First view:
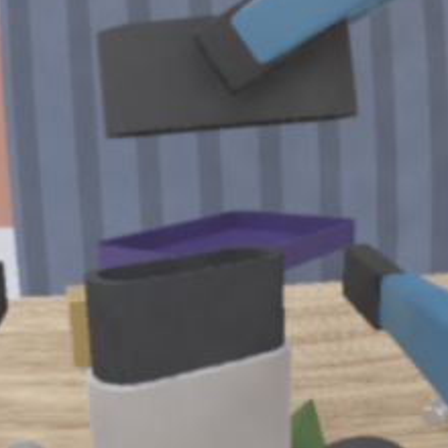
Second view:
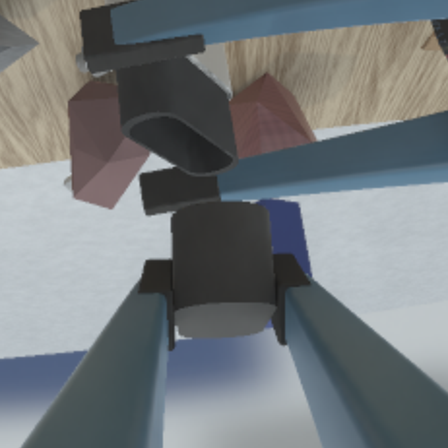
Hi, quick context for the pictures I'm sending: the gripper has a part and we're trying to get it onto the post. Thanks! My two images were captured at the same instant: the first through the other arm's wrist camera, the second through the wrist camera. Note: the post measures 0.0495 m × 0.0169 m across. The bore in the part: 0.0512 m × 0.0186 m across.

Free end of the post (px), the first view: (188, 263)
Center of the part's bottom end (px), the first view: (232, 126)
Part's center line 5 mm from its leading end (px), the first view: (230, 103)
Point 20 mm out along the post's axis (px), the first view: (183, 176)
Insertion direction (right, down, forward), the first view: [0.06, 0.99, 0.14]
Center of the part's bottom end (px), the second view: (218, 235)
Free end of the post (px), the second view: (184, 147)
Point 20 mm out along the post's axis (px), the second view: (192, 213)
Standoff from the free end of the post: 31 mm
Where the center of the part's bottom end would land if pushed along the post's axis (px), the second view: (202, 127)
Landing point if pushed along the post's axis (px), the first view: (238, 265)

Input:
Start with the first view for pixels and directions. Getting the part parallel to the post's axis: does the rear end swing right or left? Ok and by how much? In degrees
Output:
2° right

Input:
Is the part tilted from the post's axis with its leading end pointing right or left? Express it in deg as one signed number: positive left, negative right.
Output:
-2

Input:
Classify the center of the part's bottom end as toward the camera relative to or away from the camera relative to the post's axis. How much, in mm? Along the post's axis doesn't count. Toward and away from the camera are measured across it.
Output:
5 mm toward

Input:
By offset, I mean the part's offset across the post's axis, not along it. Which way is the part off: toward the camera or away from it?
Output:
Toward the camera, 5 mm.

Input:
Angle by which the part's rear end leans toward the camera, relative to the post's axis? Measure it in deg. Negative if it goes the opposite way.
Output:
-5

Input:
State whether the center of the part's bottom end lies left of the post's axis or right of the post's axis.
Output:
Right

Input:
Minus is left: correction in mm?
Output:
-11 mm

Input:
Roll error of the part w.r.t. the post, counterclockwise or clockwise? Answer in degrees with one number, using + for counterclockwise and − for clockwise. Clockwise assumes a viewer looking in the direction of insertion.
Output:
-28

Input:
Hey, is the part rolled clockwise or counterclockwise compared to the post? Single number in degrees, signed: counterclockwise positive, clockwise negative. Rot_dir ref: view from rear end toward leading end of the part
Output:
-28

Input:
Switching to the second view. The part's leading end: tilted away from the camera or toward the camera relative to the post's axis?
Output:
Toward
